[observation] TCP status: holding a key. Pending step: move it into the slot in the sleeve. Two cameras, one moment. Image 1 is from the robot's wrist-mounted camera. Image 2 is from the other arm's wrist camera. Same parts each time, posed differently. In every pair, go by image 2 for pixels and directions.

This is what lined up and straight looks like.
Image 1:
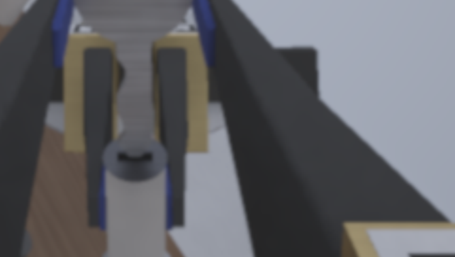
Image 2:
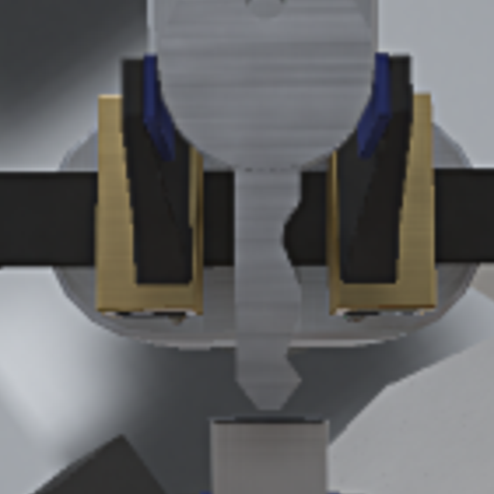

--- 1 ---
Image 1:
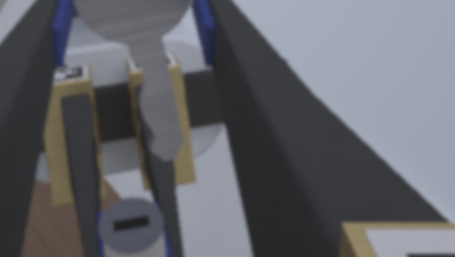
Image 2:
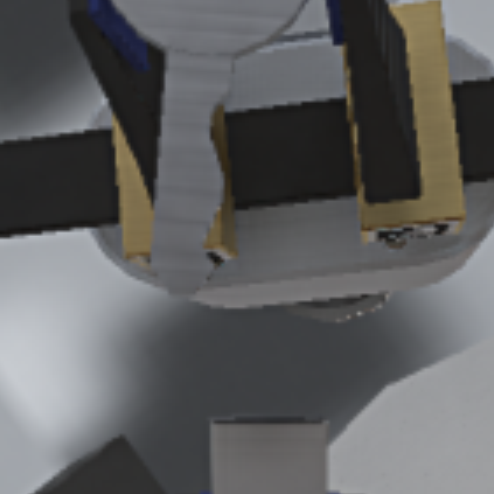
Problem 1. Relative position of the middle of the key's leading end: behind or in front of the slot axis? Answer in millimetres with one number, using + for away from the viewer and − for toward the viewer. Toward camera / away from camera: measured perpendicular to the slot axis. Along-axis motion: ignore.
-0.7

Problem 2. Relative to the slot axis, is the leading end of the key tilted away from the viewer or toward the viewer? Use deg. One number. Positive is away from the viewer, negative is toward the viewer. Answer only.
4.1
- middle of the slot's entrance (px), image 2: (269, 418)
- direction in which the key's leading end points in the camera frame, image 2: [-0.08, 1.00, -0.01]

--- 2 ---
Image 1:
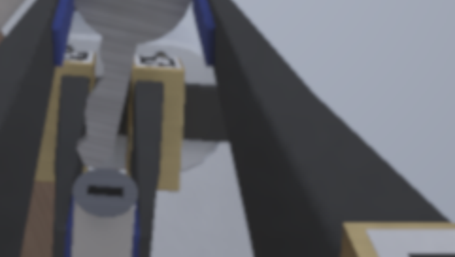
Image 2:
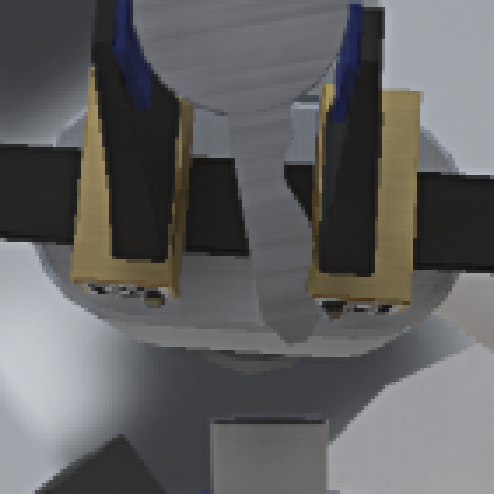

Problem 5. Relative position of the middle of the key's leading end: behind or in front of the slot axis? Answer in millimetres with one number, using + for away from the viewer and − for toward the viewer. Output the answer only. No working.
2.8

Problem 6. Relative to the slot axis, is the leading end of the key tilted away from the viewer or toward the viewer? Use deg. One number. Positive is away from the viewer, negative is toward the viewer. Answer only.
6.0
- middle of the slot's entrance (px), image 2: (269, 418)
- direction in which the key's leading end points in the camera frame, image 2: [0.17, 0.99, 0.03]

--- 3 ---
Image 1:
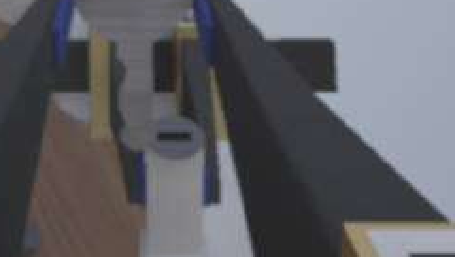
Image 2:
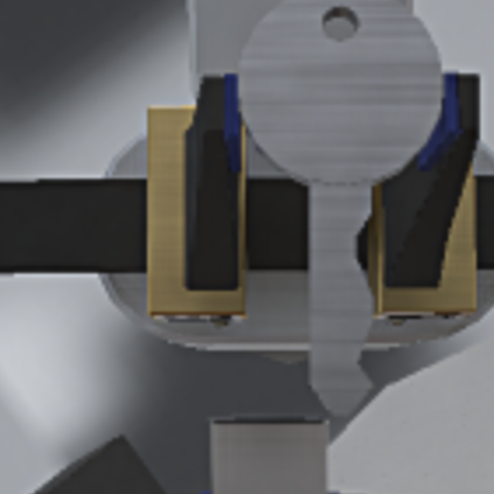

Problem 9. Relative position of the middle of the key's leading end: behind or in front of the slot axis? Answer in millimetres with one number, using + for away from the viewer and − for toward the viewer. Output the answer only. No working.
3.6

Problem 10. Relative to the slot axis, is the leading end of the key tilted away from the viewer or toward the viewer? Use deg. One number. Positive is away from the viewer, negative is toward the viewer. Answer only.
-3.0
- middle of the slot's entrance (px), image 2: (269, 418)
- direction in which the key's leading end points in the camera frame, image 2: [0.00, 0.99, -0.13]
